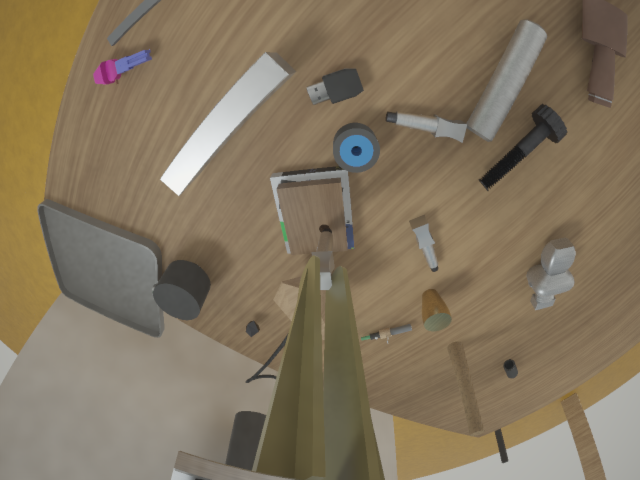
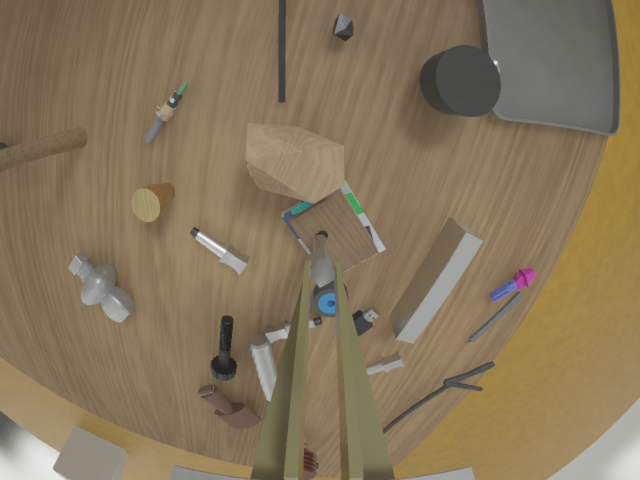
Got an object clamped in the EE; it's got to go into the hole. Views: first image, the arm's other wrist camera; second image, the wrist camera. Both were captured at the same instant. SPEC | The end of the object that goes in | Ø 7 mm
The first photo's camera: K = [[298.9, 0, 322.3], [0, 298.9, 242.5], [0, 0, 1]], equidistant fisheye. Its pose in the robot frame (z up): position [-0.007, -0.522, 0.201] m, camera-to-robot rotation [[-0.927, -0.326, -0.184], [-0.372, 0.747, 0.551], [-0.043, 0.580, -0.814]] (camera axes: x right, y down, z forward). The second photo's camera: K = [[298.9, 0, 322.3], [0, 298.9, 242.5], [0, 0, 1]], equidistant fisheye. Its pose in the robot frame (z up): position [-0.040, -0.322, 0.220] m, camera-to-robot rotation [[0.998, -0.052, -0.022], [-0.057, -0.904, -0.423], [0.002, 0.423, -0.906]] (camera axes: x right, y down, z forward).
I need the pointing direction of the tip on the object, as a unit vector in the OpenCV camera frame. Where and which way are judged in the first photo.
[0.09, -0.57, 0.82]

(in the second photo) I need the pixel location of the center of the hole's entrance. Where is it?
x=322, y=235

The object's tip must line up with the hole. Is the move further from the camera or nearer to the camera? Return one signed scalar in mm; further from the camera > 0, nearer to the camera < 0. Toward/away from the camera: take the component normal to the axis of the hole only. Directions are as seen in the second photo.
-0.1

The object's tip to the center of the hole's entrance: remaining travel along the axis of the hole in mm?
2.6 mm

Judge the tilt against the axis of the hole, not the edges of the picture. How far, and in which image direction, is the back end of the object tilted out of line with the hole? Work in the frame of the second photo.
3° to the right

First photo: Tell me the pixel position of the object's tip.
x=327, y=232

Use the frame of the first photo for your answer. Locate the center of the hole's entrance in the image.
x=324, y=229

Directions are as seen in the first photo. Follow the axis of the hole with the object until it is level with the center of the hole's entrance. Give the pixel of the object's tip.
x=327, y=230

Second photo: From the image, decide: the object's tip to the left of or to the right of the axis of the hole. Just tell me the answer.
left

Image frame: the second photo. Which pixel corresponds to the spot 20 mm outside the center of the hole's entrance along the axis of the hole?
x=322, y=247

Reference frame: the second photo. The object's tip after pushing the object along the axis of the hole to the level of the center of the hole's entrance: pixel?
x=319, y=235

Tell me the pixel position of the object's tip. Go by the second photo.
x=319, y=236

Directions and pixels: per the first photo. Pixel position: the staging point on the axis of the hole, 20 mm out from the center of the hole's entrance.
x=323, y=245

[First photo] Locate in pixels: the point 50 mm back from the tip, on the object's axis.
x=320, y=277

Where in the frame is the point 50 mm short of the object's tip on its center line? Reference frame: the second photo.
x=323, y=271

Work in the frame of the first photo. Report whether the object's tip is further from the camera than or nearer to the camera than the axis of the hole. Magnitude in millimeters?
further, 0.8 mm
